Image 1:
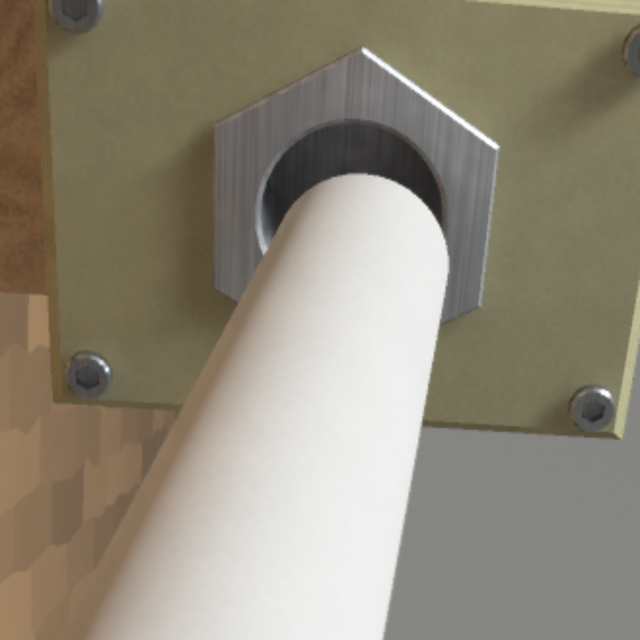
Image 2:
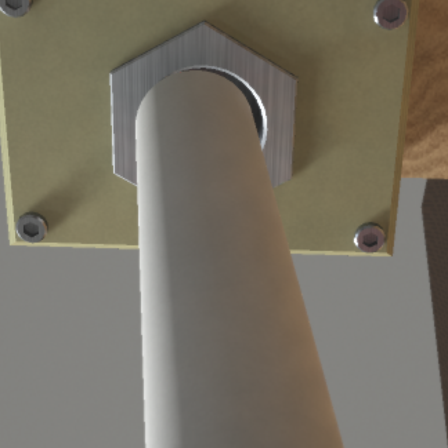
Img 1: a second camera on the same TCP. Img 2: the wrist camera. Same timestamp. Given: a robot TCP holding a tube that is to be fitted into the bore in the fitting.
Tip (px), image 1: [360, 264]
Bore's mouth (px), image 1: [352, 219]
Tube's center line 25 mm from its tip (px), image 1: [338, 328]
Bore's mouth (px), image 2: [203, 127]
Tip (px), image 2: [194, 127]
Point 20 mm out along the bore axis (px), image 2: [198, 166]
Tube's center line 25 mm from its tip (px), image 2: [203, 182]
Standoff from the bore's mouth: 0.8 cm
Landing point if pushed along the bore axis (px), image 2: [196, 112]
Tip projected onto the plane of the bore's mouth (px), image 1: [360, 244]
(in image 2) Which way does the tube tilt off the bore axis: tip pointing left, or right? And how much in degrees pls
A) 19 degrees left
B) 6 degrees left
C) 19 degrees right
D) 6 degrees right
B
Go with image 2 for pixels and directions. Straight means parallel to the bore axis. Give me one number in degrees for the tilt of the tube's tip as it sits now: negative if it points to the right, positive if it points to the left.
+6°
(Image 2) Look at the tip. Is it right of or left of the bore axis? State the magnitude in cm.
0.2 cm left
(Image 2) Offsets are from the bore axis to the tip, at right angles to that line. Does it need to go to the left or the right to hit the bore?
right
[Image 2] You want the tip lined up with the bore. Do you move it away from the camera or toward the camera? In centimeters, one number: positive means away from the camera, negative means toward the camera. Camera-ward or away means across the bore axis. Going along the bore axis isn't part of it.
0.3
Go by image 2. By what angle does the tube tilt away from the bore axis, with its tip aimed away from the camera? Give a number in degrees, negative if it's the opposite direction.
-1
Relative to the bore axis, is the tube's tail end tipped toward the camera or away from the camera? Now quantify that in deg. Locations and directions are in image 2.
1 degree away
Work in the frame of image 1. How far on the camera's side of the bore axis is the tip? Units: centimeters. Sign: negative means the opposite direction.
-0.3
